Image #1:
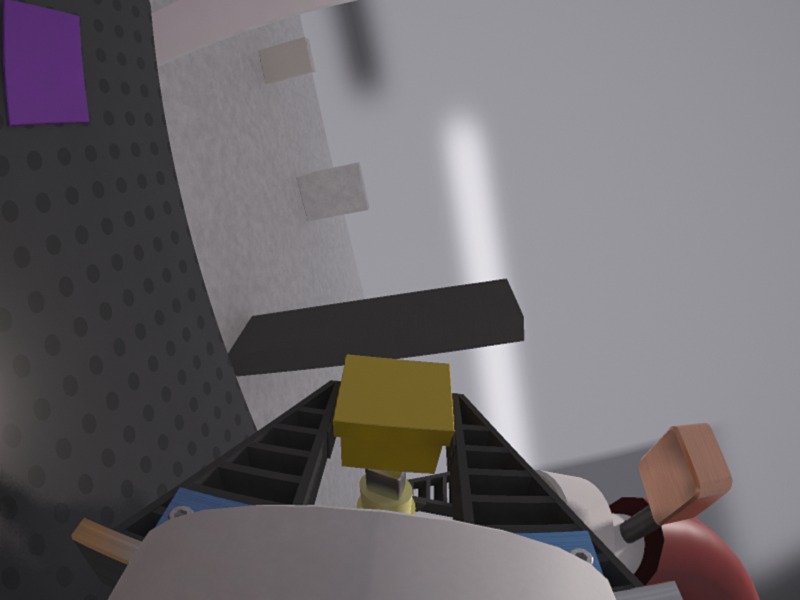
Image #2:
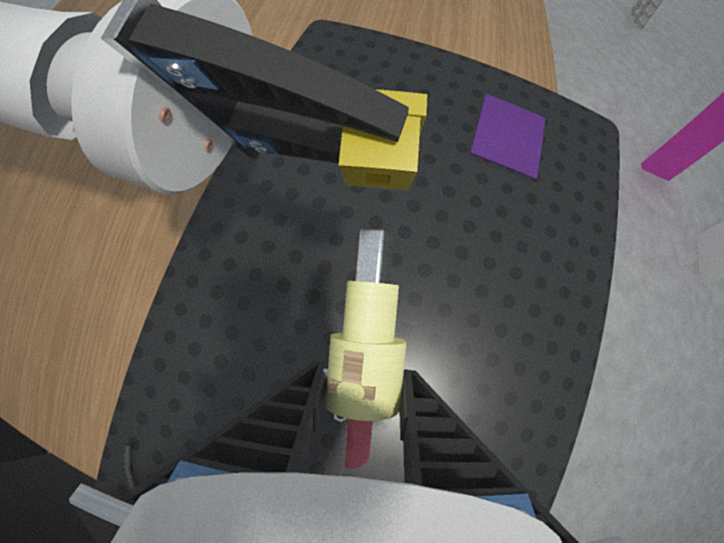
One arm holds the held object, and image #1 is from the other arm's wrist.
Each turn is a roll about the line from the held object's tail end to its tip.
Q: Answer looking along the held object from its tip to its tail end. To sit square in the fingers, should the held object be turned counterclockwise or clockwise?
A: Counterclockwise
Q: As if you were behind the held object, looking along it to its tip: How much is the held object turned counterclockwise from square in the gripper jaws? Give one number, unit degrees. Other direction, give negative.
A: 18.4
